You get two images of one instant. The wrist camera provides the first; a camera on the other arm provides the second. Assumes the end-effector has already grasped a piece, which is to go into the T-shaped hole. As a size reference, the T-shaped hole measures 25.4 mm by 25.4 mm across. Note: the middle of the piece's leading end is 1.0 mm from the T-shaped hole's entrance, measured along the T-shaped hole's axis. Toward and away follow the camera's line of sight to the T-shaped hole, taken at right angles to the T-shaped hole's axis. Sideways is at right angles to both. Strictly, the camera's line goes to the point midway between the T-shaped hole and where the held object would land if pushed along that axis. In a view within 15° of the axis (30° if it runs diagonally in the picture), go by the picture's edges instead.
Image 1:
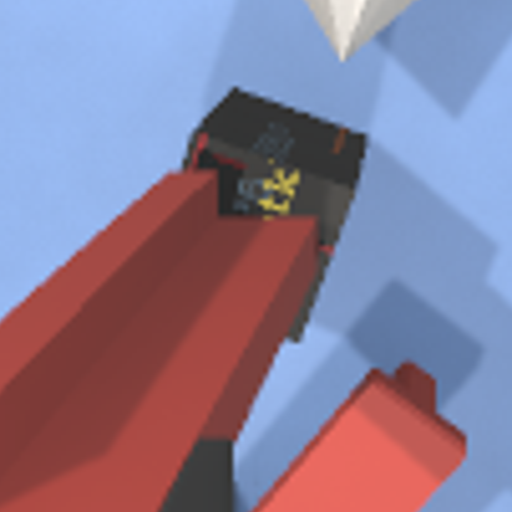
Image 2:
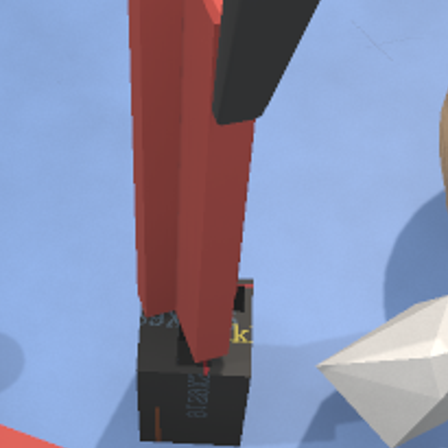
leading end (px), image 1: x=246, y=241
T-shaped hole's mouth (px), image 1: x=246, y=240
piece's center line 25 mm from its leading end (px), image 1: x=215, y=284
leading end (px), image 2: x=196, y=322
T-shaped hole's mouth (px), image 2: x=195, y=323
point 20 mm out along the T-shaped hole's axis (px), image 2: x=198, y=283
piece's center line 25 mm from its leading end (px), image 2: x=199, y=265
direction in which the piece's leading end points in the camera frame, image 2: [0.01, 0.51, 0.86]
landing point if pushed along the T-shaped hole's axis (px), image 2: x=196, y=323
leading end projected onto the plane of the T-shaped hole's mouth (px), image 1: x=247, y=239
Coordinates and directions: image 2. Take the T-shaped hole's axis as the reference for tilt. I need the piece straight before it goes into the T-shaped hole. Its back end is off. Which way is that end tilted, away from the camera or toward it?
Away from the camera.
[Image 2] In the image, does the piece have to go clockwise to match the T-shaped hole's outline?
Yes.
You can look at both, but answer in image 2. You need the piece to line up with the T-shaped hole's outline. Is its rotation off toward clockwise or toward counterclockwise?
It's off toward counterclockwise.
